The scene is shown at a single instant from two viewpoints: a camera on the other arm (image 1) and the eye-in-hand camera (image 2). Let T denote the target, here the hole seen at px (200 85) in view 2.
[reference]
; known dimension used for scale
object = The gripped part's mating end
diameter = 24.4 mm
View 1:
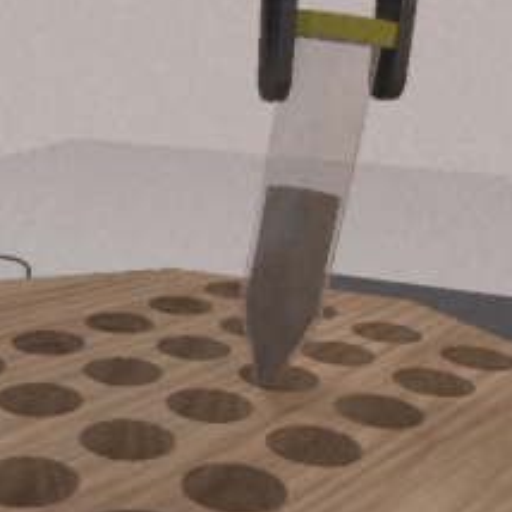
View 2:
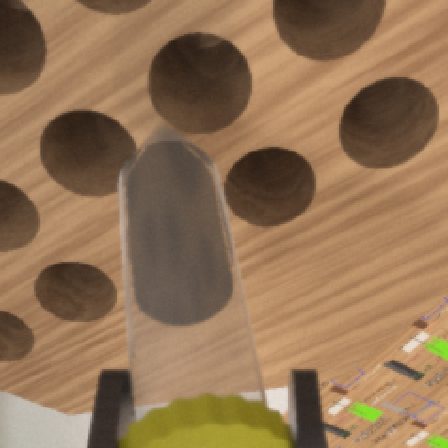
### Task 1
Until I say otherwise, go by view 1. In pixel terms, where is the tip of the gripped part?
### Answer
(265, 382)

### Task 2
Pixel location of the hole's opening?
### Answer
(278, 376)

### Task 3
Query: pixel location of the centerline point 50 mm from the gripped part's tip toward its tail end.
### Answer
(298, 218)

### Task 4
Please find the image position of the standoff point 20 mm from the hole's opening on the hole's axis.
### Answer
(285, 316)

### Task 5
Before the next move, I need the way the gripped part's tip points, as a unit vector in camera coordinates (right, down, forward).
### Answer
[-0.14, 0.94, 0.32]

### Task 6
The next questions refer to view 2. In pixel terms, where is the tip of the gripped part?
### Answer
(163, 136)

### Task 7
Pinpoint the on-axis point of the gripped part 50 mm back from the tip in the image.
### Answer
(180, 265)

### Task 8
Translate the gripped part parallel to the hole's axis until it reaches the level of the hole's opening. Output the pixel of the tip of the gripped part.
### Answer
(163, 129)

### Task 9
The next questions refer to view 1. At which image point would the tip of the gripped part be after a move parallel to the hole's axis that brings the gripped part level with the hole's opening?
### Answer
(264, 391)

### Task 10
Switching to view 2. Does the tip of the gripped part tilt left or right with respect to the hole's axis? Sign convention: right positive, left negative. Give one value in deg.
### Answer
-5.4

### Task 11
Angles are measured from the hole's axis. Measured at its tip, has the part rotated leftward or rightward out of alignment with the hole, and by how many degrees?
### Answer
Leftward, 5.4°

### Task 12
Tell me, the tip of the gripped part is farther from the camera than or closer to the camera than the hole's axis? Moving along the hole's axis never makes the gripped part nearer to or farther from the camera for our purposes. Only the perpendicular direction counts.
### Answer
Farther

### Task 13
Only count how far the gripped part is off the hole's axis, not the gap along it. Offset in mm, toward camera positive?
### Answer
-12.0 mm

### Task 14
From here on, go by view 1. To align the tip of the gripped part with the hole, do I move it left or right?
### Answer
Right

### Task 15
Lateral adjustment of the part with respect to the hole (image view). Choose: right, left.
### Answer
Right
